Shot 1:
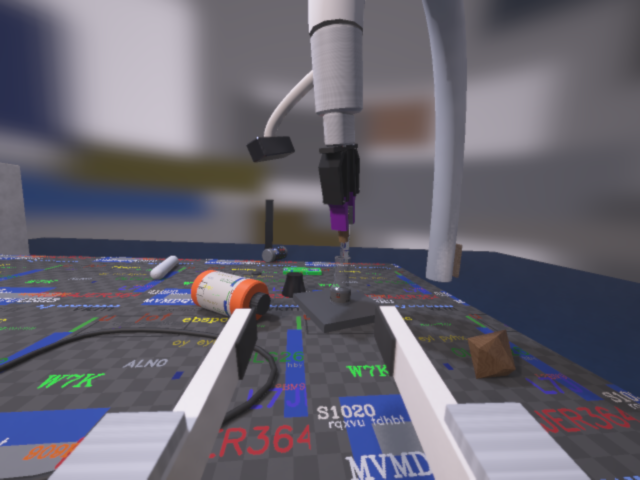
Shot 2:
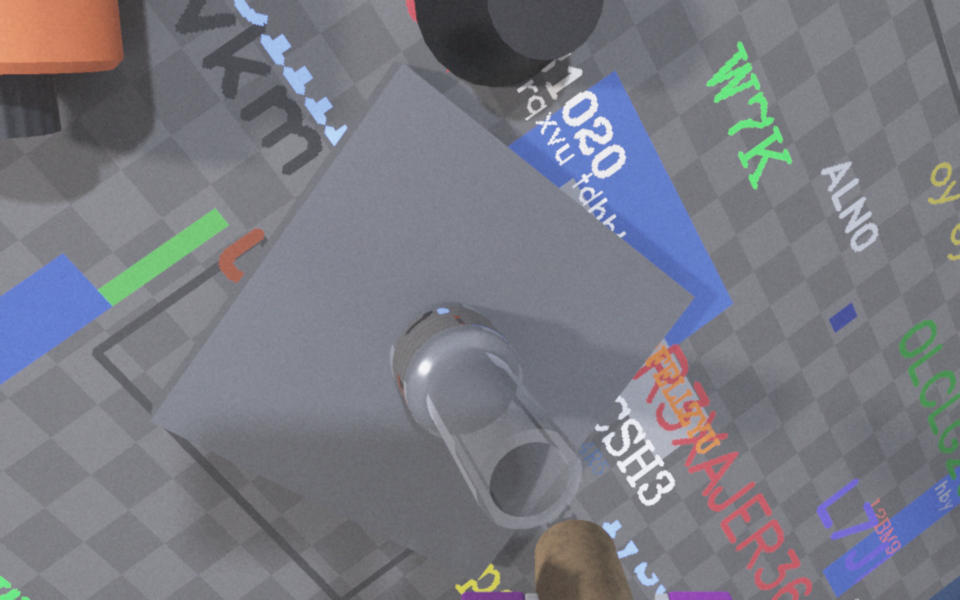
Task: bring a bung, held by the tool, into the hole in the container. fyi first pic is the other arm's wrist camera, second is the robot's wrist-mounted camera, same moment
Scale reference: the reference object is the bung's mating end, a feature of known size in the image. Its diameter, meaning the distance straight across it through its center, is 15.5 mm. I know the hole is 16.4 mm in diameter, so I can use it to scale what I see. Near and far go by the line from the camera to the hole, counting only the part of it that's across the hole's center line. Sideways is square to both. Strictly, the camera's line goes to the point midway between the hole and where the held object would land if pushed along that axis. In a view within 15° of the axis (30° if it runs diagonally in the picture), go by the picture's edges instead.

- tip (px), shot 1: [343, 240]
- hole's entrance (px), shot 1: [342, 257]
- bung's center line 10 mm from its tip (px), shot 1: [343, 234]
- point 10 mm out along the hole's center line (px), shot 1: [343, 250]
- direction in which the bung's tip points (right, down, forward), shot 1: [0.07, 0.92, 0.38]
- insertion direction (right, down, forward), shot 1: [-0.05, 0.99, 0.13]
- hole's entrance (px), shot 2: [529, 480]
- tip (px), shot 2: [575, 554]
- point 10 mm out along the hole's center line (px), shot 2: [548, 507]
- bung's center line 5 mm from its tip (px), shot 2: [578, 573]
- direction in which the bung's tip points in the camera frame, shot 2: [0.00, -0.33, 0.94]
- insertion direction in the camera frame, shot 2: [-0.29, -0.31, 0.91]
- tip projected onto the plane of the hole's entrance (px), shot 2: [526, 481]
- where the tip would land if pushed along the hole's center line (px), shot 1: [342, 257]
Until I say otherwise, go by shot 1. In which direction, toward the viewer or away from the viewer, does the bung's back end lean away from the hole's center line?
toward
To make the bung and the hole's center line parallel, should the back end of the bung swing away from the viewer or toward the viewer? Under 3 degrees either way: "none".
away
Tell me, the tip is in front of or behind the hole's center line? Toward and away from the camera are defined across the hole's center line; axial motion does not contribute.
in front
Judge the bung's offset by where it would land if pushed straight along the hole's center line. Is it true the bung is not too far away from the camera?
Yes
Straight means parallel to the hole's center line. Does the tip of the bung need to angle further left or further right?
Further left
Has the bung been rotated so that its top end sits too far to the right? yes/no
no
